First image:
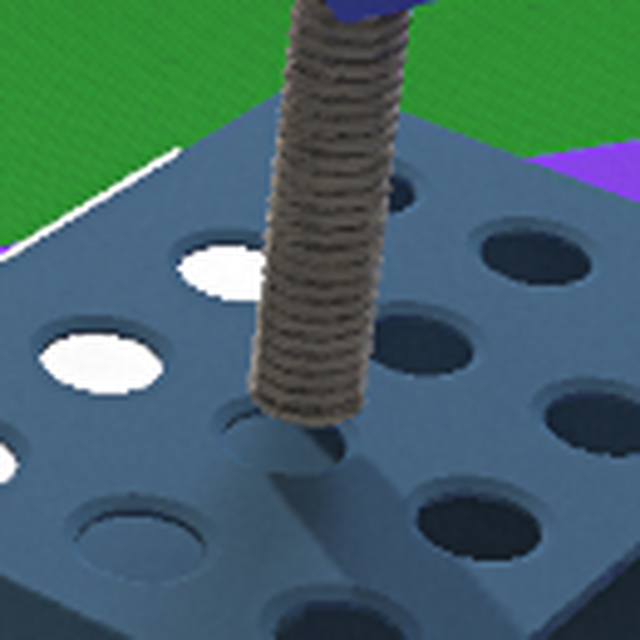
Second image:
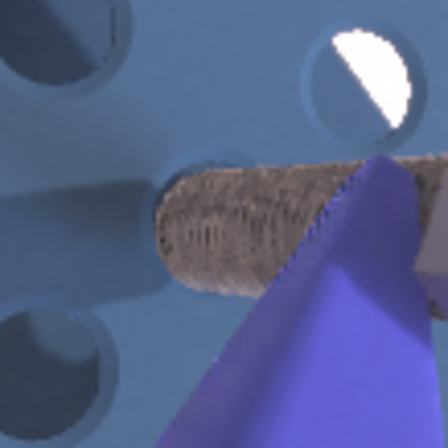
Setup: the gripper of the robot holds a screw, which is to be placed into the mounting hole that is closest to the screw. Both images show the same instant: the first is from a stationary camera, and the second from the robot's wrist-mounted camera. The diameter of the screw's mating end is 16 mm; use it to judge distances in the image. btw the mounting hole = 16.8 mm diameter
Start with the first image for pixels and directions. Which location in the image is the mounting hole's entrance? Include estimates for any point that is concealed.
[286, 433]
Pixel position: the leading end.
[305, 398]
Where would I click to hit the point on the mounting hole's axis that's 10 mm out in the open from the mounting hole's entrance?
[293, 368]
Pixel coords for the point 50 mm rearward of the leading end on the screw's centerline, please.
[345, 63]
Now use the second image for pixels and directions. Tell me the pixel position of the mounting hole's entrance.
[213, 221]
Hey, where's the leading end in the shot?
[209, 230]
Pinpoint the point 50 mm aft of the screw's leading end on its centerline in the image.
[389, 235]
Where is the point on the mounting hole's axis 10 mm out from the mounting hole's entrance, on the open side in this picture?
[241, 222]
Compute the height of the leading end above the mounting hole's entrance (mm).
7.4 mm
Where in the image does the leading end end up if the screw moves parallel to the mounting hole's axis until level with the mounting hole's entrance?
[190, 229]
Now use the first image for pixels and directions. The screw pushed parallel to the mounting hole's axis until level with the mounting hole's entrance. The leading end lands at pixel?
[300, 446]
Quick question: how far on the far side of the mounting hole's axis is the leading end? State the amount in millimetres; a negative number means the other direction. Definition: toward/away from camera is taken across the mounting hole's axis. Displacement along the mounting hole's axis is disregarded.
-2.7
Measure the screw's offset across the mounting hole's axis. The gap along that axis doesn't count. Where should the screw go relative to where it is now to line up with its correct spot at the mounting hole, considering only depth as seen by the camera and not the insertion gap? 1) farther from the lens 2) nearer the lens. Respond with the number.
1
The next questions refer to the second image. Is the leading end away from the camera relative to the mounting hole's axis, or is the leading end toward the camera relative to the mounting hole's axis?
toward
